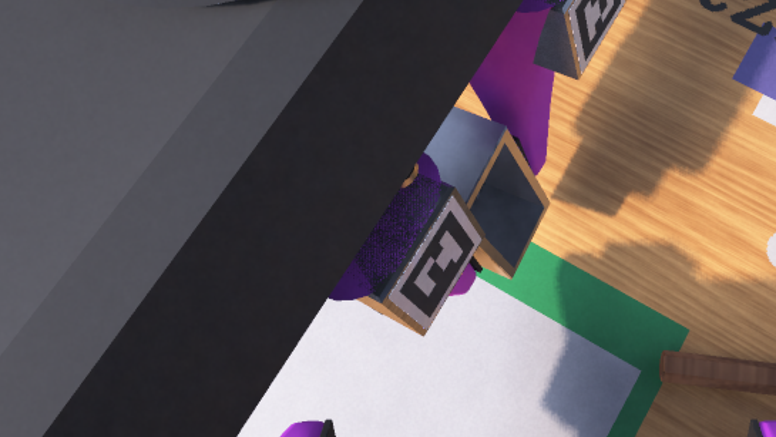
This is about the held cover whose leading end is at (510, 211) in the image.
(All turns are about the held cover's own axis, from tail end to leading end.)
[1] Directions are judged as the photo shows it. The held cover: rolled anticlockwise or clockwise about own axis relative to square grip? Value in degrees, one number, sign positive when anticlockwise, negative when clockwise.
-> 5
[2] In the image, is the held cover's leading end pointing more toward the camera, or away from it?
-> toward
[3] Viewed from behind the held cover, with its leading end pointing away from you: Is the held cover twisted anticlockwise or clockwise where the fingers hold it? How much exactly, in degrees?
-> clockwise, 5°
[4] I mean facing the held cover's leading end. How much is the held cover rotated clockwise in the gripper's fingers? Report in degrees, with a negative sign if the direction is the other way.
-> -5
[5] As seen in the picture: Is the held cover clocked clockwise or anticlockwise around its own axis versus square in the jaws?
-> anticlockwise
